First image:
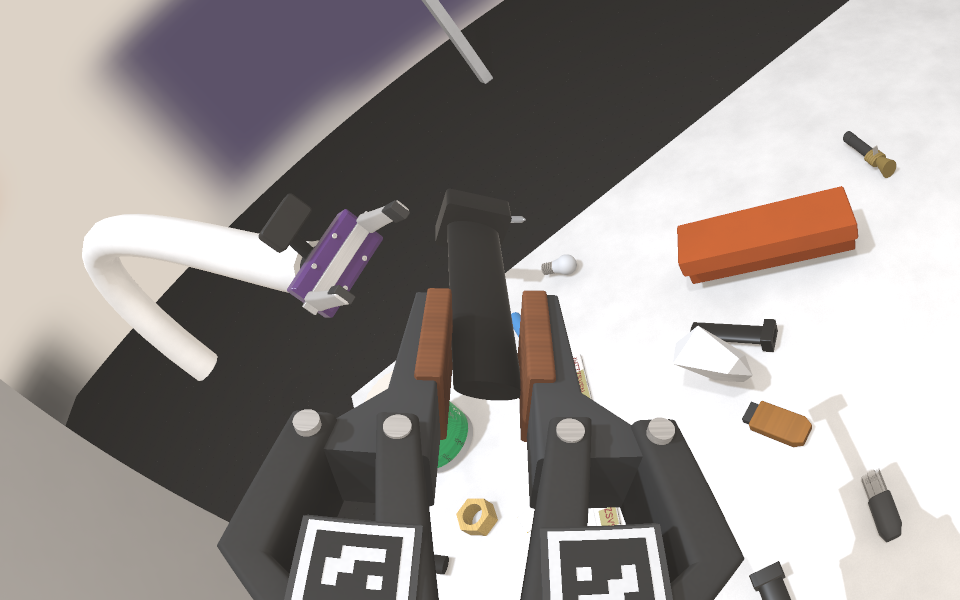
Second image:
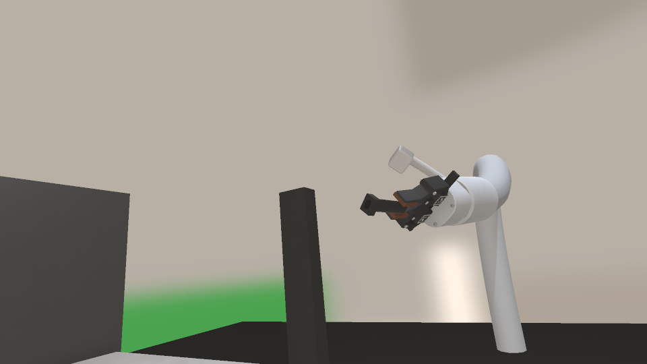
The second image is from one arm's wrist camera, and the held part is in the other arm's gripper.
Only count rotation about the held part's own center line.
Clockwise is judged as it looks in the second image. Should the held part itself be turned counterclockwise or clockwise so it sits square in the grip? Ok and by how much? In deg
clockwise, 16 degrees
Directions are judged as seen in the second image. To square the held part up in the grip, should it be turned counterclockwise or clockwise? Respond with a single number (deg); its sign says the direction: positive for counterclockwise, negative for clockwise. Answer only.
-16
